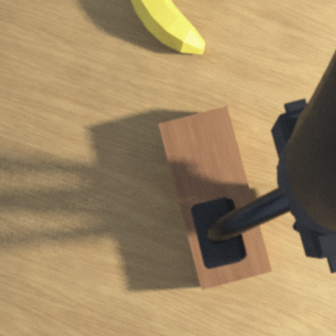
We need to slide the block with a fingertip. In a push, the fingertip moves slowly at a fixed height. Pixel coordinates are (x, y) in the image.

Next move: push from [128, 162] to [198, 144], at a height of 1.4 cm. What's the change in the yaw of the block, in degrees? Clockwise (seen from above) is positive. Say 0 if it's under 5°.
24
